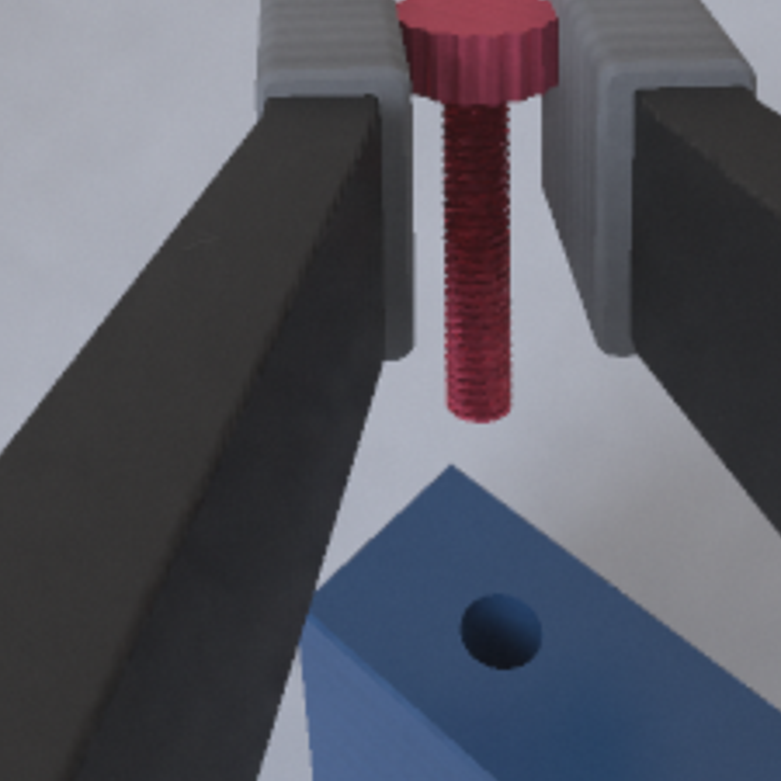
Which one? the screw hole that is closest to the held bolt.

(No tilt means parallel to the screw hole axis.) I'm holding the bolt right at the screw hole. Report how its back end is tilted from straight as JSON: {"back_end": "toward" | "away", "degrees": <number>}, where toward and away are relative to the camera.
{"back_end": "away", "degrees": 19}

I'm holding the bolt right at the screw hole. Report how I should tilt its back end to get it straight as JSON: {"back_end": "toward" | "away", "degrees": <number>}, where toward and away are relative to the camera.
{"back_end": "toward", "degrees": 19}

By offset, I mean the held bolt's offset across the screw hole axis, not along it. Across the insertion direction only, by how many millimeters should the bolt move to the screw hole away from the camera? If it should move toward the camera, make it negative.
-4.7 mm

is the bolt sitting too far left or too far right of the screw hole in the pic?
too far left

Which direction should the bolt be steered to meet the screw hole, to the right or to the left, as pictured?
It should be steered to the right.
